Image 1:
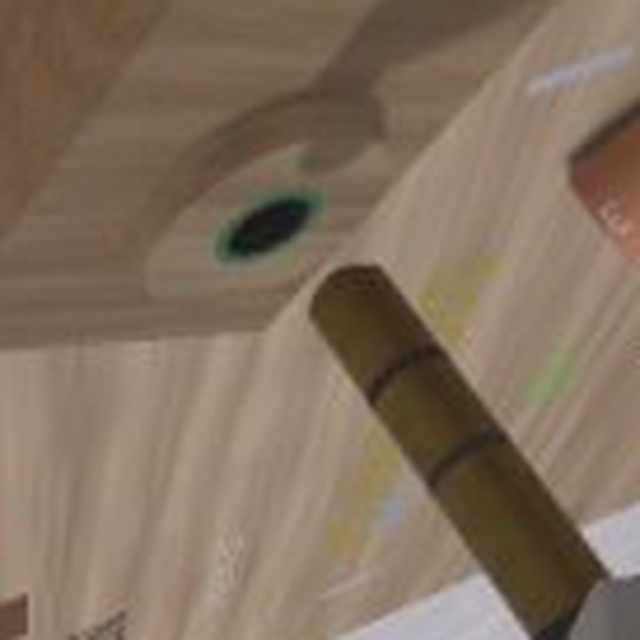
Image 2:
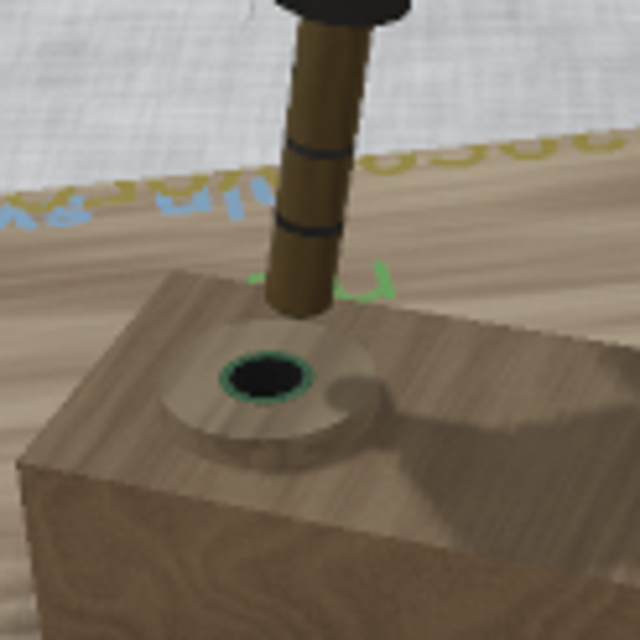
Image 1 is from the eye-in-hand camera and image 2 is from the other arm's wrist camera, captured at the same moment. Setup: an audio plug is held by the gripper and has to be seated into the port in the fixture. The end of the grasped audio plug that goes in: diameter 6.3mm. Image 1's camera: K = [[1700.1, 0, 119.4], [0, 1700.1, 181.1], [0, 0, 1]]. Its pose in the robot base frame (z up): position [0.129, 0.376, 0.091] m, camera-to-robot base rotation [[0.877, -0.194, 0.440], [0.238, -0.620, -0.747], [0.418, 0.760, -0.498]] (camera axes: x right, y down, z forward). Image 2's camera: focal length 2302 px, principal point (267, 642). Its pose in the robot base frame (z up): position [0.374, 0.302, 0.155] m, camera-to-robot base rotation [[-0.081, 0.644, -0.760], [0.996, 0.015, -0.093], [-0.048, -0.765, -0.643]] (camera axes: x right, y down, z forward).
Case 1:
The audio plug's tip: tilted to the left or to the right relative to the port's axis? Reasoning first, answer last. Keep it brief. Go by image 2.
Tip at (297, 306)
20 mm back along its center line: (324, 106)
If it were straight, that would be at (287, 107)
The difference has a component of 37.0 px to the right
At about 11.66 px/mm, that's 37.0 / 11.66 = 3.2 mm
Its rear end leans asin(3.2 / 20) = 9° that way, so its tip points to the left
Final answer: left
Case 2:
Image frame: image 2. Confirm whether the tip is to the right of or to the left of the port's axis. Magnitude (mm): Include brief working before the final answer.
Tip at (297, 306), port at (266, 377)
Gap along the axis ≈ 8.1 mm
Pushed straight in, it lands at (300, 380)
Its miss has a component of 33.8 px to the right
Scale that way ≈ 10.68 px/mm
Offset = 33.8 / 10.68 = 3.2 mm
Final answer: 3.2 mm right
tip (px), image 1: (340, 286)
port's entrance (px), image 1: (269, 226)
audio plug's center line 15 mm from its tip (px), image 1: (455, 446)
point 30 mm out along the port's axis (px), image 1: (479, 578)
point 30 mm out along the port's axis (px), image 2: (249, 85)
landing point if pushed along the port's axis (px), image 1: (287, 199)
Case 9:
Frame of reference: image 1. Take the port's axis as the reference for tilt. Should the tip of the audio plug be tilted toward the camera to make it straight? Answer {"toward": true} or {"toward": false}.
{"toward": true}
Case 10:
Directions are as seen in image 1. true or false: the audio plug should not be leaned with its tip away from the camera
true
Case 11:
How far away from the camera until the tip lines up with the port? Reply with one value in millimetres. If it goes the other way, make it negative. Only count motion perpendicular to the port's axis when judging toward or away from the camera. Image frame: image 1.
2.4
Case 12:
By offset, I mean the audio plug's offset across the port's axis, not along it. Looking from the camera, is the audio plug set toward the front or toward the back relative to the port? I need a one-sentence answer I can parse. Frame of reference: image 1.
It is set toward the front.
